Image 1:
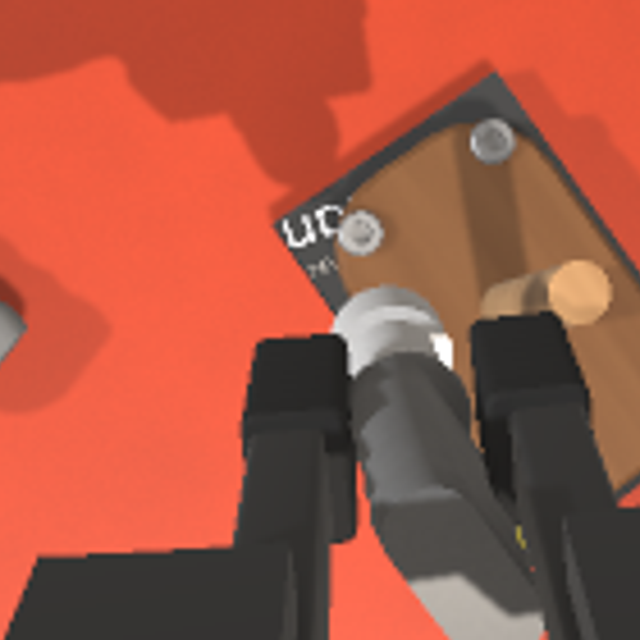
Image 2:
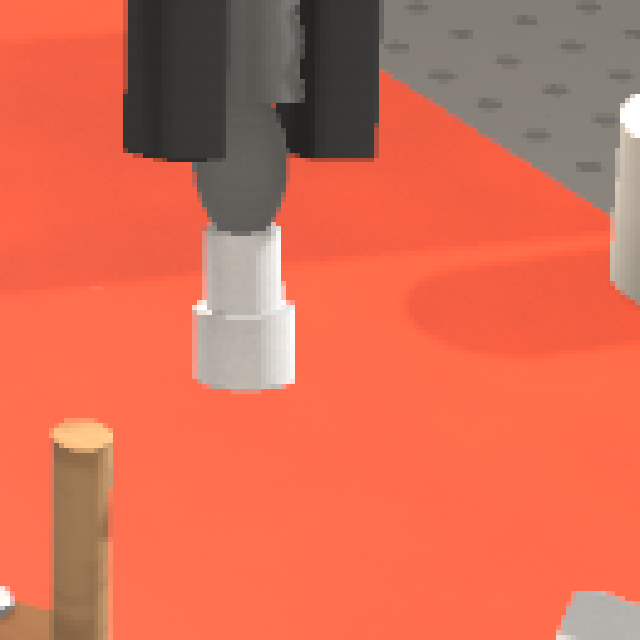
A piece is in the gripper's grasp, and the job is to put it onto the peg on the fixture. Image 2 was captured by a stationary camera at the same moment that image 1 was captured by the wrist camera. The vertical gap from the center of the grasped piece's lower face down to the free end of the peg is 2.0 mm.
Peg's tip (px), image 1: x=579, y=292
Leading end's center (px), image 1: x=386, y=339
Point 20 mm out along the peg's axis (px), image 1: x=626, y=281
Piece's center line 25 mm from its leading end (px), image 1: x=408, y=407
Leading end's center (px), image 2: x=245, y=380
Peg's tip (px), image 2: x=82, y=435
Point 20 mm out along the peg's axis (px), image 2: x=84, y=288
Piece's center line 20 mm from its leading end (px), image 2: x=241, y=219
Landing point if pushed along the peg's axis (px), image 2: x=245, y=394
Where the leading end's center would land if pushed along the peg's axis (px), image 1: x=384, y=339

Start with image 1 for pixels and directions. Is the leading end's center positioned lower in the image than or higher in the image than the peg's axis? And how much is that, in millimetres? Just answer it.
5.0 mm lower

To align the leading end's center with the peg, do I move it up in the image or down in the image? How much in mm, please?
5.0 mm up

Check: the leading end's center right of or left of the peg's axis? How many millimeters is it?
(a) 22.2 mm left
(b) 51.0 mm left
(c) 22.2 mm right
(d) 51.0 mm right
a

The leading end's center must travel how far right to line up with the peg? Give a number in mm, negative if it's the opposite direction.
+22.2

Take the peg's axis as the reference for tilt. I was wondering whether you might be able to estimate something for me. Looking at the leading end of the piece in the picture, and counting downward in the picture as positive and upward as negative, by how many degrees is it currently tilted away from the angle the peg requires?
-17°

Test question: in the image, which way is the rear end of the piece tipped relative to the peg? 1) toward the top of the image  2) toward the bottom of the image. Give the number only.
2

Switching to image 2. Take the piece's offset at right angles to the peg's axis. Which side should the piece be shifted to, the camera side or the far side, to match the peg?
The camera side, 11.8 mm.

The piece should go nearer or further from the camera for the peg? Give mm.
Nearer, 11.8 mm.

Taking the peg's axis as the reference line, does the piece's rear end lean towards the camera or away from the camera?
Away

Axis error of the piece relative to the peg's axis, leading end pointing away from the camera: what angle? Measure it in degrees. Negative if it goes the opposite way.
-17
